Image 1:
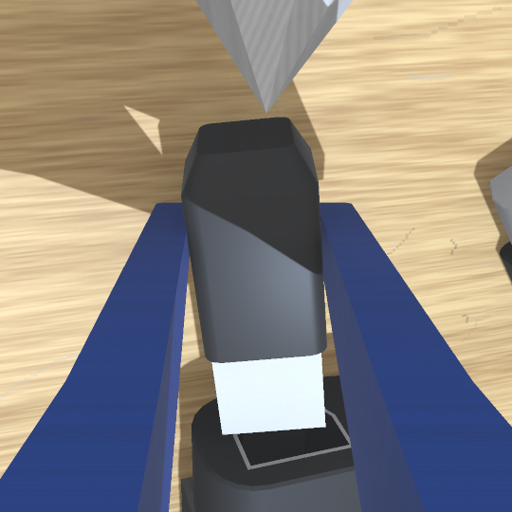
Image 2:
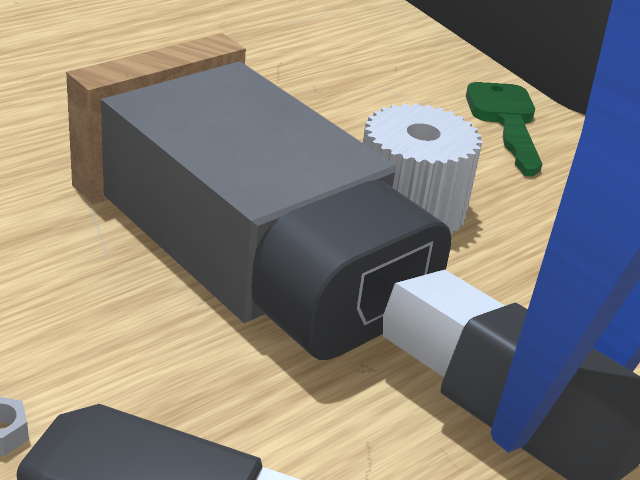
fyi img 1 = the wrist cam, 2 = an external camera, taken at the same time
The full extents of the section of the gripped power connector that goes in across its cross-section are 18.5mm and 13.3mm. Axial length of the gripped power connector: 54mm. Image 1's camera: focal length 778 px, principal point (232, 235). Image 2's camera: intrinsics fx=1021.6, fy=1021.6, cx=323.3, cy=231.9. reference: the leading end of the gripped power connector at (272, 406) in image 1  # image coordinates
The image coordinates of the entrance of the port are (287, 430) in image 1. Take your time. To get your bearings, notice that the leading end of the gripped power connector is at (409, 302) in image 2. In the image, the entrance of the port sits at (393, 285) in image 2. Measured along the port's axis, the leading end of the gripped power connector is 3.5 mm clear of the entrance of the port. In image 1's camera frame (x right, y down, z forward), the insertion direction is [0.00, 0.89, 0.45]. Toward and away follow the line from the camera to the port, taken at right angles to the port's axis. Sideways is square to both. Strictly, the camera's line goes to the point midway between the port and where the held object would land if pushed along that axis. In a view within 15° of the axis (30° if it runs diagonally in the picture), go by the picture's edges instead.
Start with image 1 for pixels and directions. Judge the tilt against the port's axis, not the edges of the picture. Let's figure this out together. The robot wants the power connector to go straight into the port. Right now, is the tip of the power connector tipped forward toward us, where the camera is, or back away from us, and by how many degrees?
Back away from us, 2.5 degrees.

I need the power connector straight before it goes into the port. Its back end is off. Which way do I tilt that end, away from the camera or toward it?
Away from the camera.

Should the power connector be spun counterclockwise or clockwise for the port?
Counterclockwise

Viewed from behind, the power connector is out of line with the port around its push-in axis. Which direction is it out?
Clockwise

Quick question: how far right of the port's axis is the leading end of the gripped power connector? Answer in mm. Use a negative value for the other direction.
-3.0

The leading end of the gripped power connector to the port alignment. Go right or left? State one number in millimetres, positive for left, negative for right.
-3.0

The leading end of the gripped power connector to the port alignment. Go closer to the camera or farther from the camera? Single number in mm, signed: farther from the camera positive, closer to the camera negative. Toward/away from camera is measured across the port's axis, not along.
-2.2
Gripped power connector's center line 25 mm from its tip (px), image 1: (260, 294)
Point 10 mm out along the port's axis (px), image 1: (289, 387)
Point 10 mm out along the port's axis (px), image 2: (427, 311)
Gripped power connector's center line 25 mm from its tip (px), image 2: (507, 365)
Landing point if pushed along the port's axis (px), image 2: (398, 294)
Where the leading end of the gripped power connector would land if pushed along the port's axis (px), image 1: (271, 421)

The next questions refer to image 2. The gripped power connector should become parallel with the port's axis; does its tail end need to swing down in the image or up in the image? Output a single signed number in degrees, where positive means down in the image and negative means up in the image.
4.6
